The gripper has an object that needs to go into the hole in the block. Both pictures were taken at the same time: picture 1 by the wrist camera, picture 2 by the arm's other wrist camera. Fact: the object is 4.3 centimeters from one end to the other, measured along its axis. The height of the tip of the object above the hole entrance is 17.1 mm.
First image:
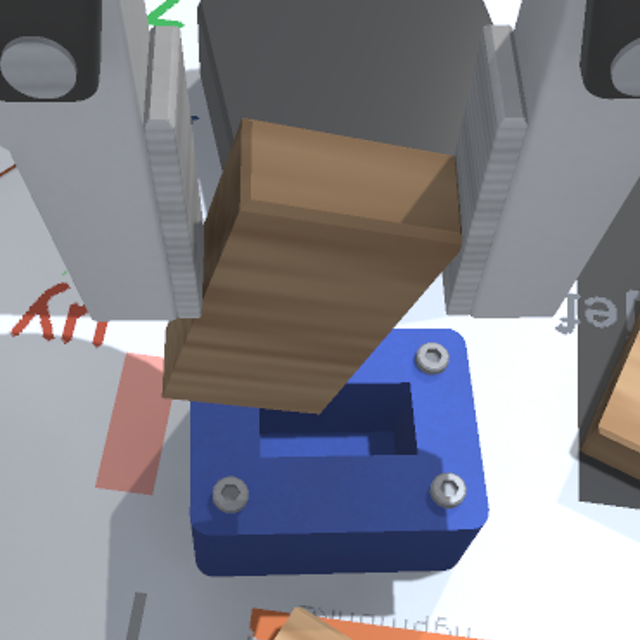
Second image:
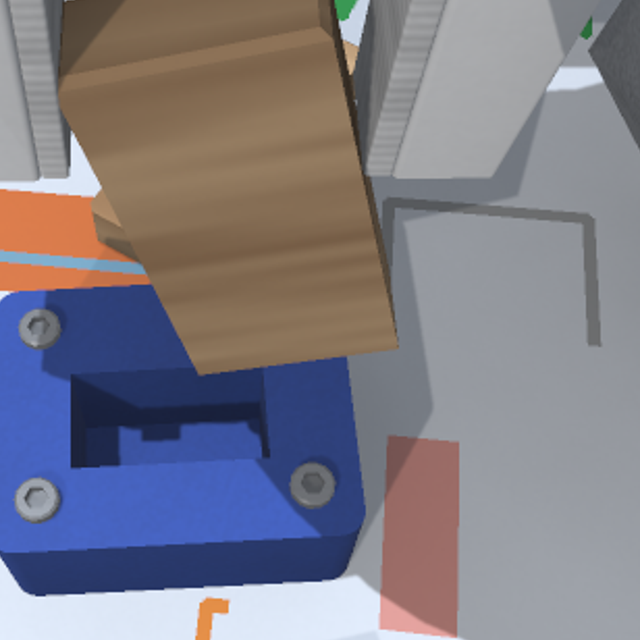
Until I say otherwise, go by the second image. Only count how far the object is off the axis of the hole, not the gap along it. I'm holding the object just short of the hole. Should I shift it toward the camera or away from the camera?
I should shift it toward the camera.

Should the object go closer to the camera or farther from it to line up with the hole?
Closer

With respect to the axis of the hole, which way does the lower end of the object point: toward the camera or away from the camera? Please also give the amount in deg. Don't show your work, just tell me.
Toward, 5°

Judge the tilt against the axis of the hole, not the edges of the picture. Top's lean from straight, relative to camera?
5° away from the camera.

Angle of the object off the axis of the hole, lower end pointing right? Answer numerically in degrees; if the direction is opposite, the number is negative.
13

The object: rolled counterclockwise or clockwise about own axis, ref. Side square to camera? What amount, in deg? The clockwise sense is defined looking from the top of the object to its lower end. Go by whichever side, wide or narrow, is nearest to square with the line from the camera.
Clockwise, 13°
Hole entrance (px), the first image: (337, 419)
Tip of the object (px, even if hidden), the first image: (241, 374)
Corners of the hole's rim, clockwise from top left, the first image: (258, 384), (410, 382), (417, 454), (260, 457)
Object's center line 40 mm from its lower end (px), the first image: (344, 199)
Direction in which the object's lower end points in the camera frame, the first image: [-0.27, 0.34, 0.90]
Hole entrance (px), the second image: (168, 415)
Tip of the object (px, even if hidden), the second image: (295, 326)
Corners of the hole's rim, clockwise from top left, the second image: (70, 374), (262, 363), (270, 457), (70, 468)
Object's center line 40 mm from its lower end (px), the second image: (198, 46)
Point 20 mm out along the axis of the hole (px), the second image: (158, 337)
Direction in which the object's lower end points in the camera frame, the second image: [0.26, 0.53, 0.81]
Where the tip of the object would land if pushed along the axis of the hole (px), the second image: (288, 393)
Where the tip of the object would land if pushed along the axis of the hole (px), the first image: (241, 432)

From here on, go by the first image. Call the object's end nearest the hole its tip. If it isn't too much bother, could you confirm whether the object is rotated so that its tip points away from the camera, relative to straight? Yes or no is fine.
Yes

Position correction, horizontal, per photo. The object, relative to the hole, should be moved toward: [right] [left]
Right

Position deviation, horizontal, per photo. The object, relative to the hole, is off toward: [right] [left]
Left
